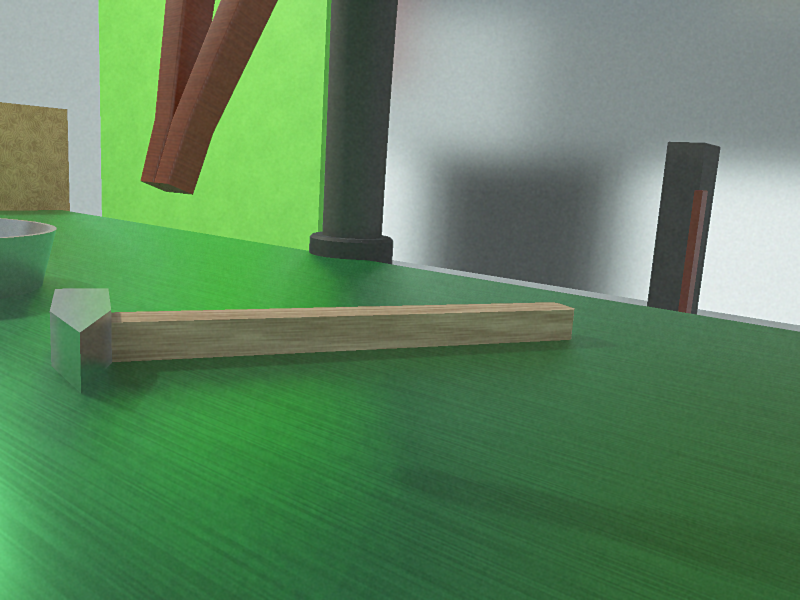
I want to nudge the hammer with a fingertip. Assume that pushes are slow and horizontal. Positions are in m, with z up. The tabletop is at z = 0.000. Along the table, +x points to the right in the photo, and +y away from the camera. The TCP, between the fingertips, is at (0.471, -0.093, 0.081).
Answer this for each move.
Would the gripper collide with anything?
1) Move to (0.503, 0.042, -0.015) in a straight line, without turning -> Yes
